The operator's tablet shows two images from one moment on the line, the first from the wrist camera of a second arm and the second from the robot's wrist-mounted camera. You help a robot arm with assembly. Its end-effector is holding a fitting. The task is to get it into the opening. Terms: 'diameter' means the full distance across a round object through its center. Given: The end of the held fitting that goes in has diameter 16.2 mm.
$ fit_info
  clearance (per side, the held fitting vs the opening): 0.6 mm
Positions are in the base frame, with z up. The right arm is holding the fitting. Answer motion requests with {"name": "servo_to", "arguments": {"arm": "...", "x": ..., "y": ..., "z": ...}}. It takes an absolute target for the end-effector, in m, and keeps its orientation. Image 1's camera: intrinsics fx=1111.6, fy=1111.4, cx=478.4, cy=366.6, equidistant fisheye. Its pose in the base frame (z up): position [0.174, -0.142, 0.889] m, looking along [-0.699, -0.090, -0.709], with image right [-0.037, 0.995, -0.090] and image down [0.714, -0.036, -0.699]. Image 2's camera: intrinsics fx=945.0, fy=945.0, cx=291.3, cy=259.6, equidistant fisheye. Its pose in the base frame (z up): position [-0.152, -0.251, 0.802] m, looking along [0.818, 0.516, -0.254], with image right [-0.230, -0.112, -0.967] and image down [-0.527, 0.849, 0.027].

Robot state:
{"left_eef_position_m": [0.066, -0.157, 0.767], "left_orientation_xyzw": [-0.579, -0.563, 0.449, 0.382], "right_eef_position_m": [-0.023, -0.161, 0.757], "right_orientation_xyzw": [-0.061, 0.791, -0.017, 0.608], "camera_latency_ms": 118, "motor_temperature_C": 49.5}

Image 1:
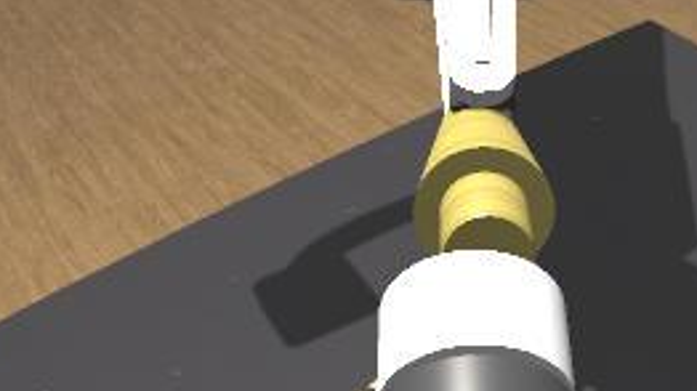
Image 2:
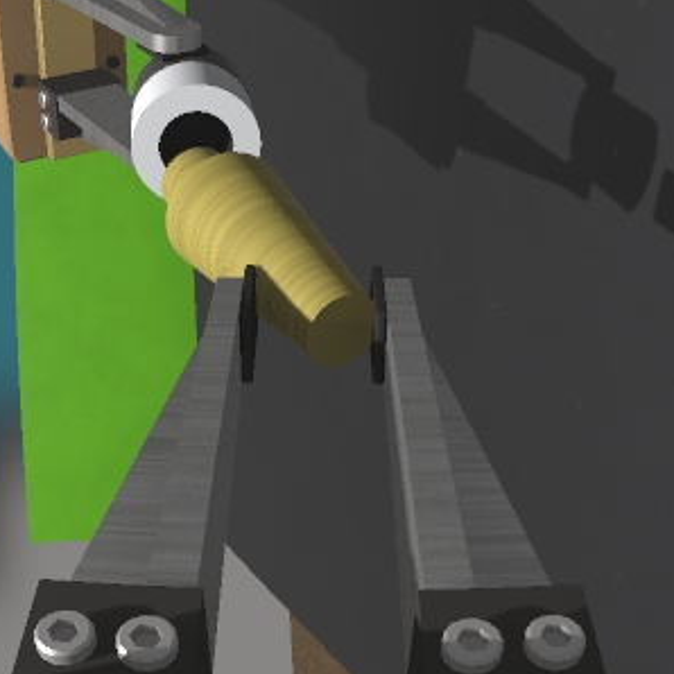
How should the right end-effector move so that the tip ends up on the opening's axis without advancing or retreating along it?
{"name": "servo_to", "arguments": {"arm": "right", "x": -0.023, "y": -0.164, "z": 0.756}}
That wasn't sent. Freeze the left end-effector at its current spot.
{"name": "servo_to", "arguments": {"arm": "left", "x": 0.066, "y": -0.157, "z": 0.767}}
